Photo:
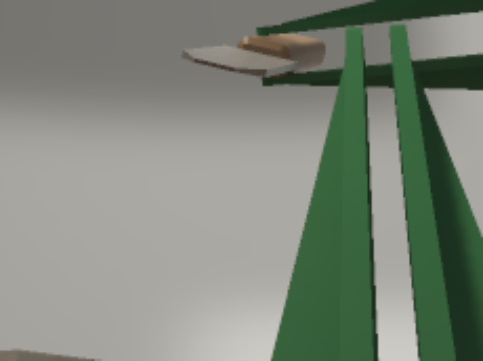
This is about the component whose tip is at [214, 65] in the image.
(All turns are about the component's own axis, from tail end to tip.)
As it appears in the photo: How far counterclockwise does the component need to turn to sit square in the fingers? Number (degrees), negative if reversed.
19
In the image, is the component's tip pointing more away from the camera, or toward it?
Toward
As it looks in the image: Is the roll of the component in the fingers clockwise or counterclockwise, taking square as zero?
Clockwise
